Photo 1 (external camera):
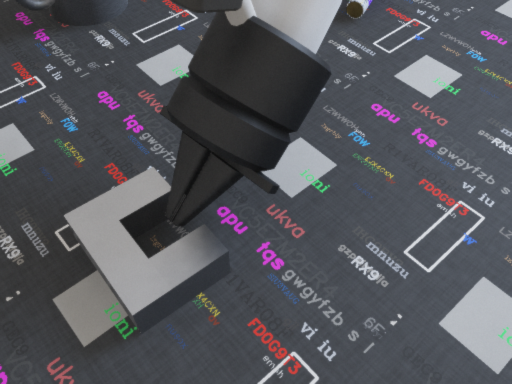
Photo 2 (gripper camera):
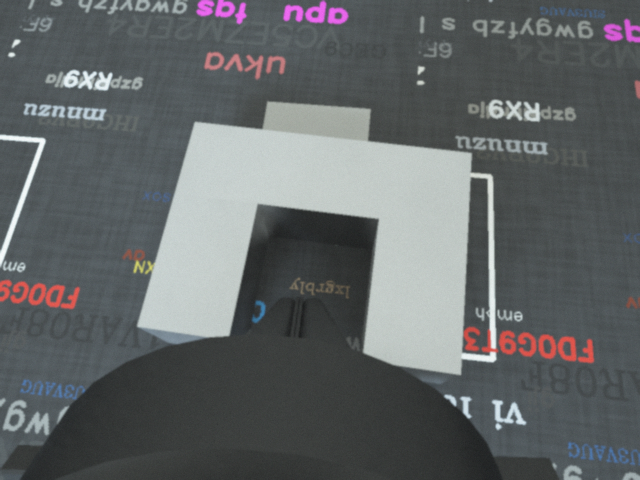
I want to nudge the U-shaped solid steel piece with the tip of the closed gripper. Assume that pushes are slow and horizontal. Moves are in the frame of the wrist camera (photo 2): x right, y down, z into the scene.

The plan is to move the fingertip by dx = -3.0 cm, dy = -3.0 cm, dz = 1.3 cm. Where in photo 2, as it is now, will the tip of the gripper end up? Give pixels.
(199, 200)

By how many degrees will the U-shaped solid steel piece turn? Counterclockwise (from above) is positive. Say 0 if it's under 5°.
-32

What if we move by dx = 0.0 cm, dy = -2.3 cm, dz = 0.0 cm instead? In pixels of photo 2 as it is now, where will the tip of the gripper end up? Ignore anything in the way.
(300, 225)

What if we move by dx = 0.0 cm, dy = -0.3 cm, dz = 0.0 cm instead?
(300, 296)

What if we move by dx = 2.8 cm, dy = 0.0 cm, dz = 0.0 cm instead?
(404, 309)

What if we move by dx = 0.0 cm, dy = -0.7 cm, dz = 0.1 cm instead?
(300, 281)
